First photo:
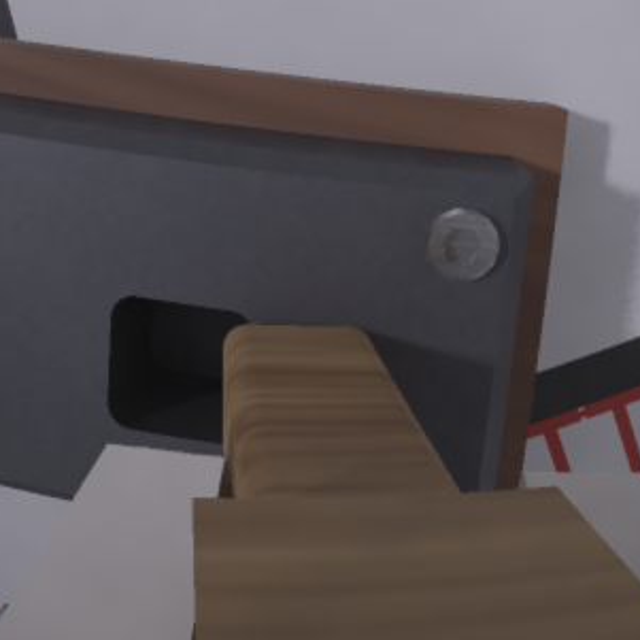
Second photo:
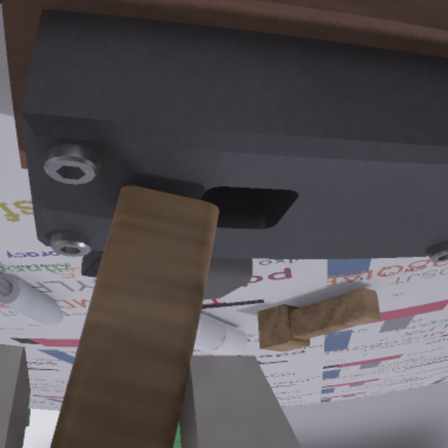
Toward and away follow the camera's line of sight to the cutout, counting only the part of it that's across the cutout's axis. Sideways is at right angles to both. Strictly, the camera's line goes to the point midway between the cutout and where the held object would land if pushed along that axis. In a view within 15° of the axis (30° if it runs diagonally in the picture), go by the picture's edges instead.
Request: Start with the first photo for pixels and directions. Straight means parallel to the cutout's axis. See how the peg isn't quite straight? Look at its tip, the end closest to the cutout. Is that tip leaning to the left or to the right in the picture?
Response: Left
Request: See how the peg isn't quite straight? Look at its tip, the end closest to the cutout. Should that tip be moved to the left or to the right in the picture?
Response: Right
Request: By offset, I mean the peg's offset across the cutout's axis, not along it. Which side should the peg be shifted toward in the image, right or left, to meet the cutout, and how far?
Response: Left, 9.4 mm
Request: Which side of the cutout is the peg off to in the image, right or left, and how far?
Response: Right, 9.4 mm
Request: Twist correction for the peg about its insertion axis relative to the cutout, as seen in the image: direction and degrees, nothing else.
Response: clockwise 2.8°
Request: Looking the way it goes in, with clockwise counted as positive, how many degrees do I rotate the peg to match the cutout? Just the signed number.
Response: +2.8
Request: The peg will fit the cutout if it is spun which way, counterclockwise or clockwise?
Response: clockwise
